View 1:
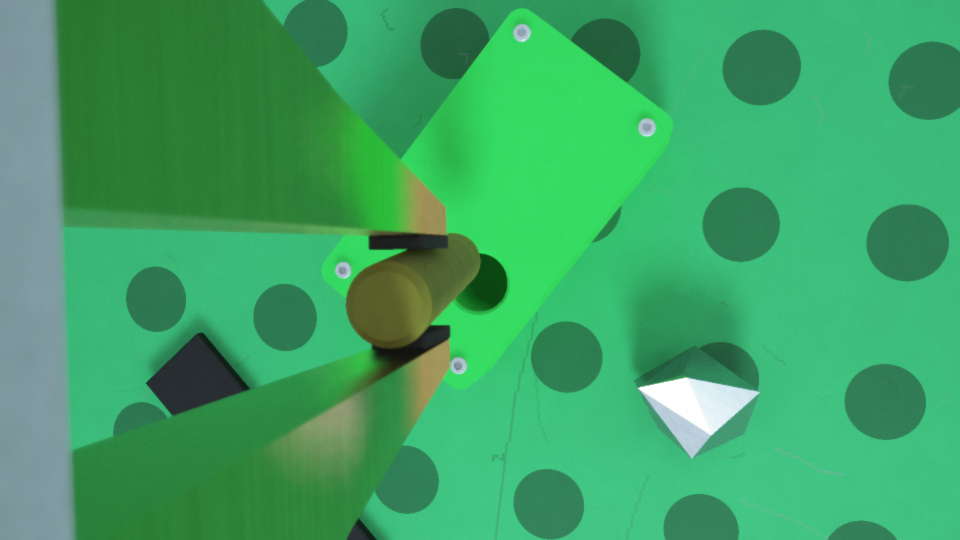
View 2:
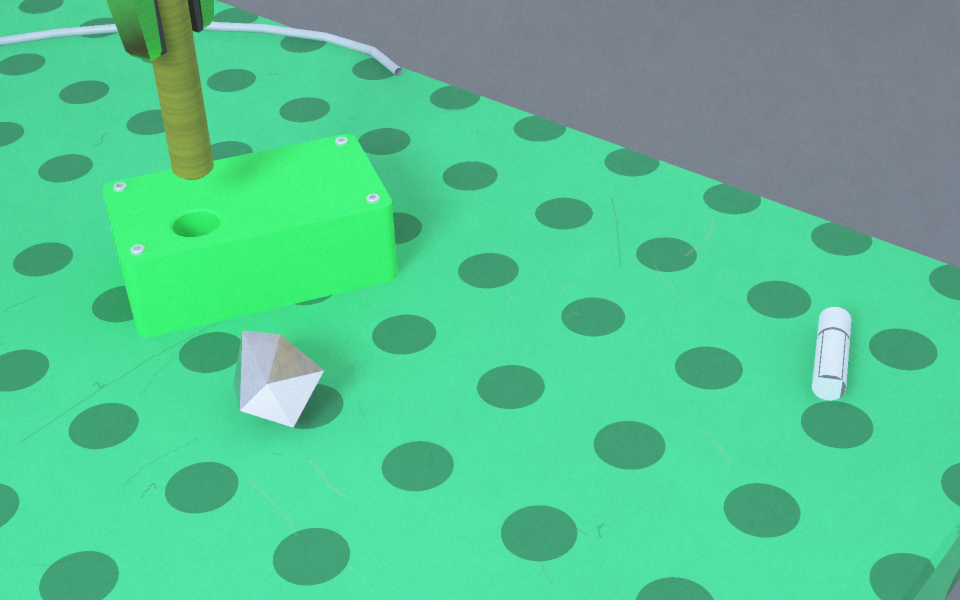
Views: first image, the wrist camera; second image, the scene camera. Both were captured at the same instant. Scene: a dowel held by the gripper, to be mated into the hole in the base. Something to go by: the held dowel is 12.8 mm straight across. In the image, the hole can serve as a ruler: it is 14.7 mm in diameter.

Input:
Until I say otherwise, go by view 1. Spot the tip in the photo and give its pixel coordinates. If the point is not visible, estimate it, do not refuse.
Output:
(453, 260)
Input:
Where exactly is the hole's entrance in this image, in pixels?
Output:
(478, 282)
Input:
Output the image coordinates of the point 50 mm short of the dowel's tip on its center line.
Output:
(417, 285)
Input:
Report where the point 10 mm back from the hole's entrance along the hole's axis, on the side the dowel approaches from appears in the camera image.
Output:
(470, 284)
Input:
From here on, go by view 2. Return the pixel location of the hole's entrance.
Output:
(195, 222)
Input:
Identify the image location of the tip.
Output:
(193, 169)
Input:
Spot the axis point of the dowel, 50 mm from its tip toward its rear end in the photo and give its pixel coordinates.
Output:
(169, 29)
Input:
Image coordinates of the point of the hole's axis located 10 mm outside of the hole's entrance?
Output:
(190, 195)
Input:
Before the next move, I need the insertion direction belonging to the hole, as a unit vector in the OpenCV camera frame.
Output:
[0.03, 0.80, 0.60]
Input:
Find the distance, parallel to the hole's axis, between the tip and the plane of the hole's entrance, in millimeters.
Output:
15.0 mm
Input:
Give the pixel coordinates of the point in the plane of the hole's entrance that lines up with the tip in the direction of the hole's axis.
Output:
(201, 210)
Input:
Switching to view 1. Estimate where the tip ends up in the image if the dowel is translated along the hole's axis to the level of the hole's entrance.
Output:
(466, 259)
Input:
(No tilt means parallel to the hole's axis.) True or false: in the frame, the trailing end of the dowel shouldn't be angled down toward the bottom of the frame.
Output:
True
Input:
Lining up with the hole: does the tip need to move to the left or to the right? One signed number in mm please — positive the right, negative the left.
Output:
3.0
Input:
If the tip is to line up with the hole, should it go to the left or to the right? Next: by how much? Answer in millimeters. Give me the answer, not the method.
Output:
Right, 3.0 mm
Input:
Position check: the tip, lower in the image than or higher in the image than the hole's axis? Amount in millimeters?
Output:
Higher, 5.8 mm
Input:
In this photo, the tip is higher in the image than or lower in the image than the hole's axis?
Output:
Higher
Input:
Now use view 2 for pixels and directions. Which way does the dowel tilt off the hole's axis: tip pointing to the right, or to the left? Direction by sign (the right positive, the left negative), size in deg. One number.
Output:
-0.4
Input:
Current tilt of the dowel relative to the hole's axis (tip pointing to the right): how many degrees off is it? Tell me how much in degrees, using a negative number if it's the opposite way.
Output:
-0.4
